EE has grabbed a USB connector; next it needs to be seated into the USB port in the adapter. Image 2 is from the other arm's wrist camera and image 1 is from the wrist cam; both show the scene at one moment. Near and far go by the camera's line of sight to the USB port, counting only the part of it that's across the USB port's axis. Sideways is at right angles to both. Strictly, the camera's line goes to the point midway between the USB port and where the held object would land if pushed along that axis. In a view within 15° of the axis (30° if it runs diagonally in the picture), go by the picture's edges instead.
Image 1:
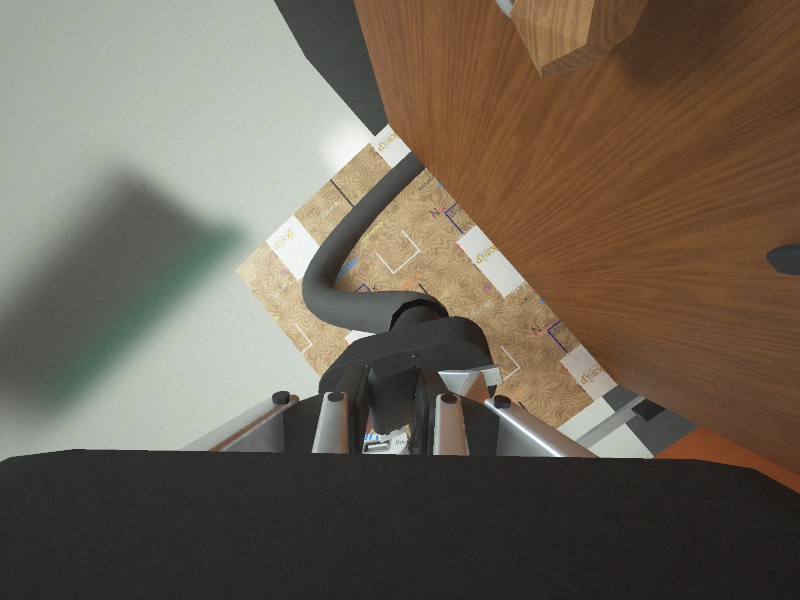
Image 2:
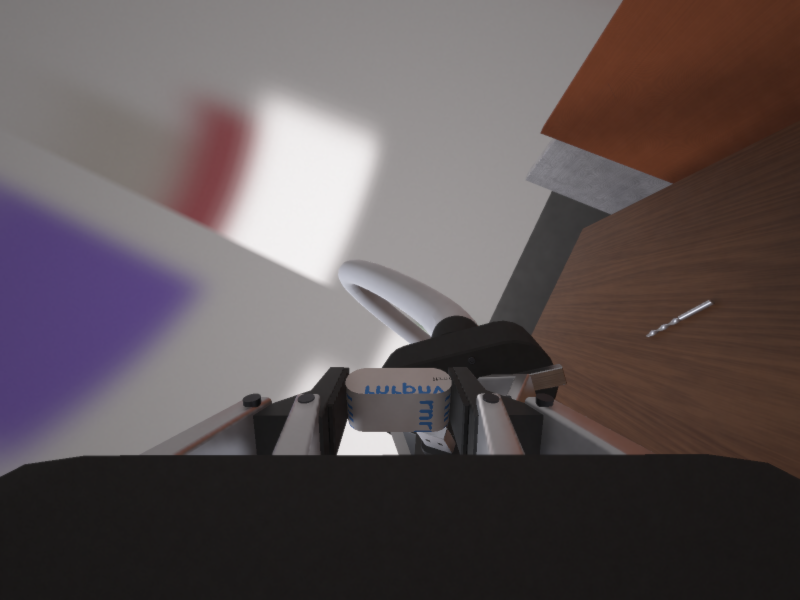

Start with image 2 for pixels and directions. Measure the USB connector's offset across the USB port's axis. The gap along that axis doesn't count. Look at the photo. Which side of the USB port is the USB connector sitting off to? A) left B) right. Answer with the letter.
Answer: B
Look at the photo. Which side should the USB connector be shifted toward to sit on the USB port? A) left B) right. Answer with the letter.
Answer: A
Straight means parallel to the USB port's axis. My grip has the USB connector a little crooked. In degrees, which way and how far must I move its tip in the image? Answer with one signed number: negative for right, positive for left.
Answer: -20.7°
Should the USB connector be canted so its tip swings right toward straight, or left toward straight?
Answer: Right
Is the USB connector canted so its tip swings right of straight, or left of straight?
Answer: Left
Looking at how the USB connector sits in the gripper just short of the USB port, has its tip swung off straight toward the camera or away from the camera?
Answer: Its tip has swung 18.7° toward the camera.
